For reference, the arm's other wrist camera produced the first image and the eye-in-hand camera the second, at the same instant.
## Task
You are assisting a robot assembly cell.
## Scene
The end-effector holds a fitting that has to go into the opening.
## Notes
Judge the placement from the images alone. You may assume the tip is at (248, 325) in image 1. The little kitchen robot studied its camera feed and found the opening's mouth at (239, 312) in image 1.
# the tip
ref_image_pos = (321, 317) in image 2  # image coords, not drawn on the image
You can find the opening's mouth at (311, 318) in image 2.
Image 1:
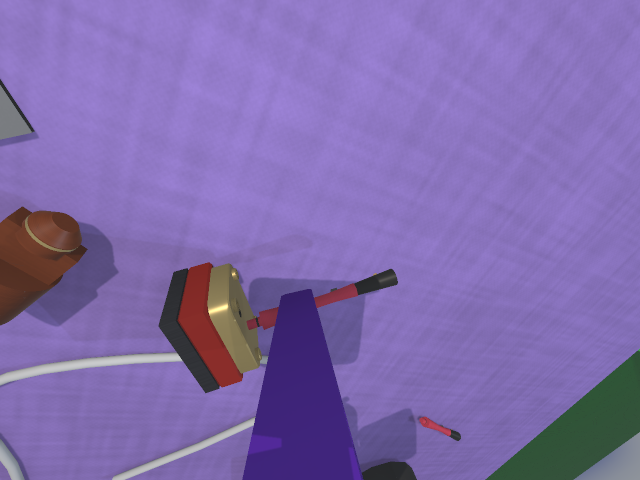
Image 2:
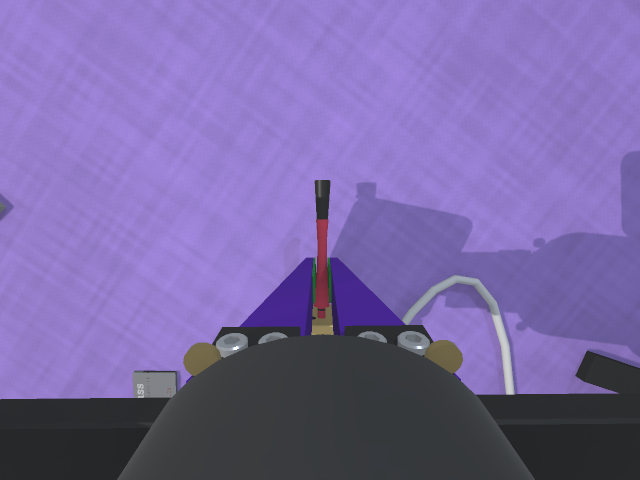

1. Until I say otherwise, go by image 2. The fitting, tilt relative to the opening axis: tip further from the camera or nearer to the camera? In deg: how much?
2 degrees nearer

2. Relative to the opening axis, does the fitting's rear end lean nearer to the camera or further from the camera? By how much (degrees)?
2 degrees further

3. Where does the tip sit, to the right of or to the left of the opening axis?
right

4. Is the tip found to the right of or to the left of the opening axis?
right

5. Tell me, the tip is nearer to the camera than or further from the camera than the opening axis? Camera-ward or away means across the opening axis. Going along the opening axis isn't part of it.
nearer

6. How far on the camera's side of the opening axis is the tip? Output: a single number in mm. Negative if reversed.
+3
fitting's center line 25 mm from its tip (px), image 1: (306, 305)
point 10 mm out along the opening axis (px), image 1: (263, 305)
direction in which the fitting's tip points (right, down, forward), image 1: [-0.95, 0.29, -0.13]
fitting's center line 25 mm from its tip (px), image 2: (321, 265)
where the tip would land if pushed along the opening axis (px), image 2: (321, 320)
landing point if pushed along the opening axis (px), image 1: (243, 326)

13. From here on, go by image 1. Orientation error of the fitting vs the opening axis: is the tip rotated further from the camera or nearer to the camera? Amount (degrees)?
2 degrees nearer

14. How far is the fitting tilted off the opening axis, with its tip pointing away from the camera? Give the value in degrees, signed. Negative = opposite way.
-2
